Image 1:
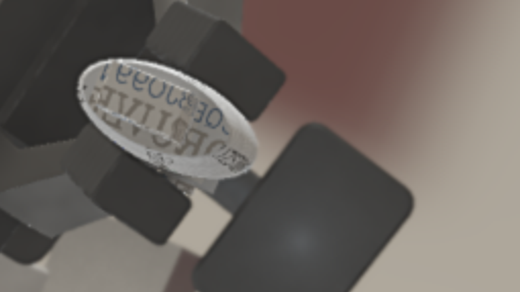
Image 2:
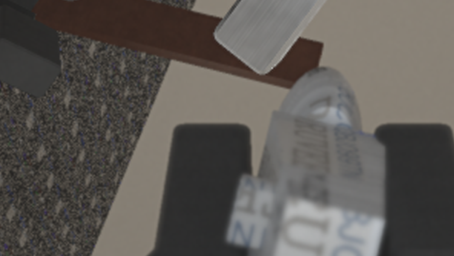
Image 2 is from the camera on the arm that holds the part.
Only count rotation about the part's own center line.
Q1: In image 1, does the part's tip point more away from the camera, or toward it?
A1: Toward

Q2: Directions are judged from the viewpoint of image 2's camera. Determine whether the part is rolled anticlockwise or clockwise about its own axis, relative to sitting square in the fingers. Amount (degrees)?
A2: 13° clockwise

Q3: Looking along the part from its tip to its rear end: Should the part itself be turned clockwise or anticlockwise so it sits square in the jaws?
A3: Clockwise
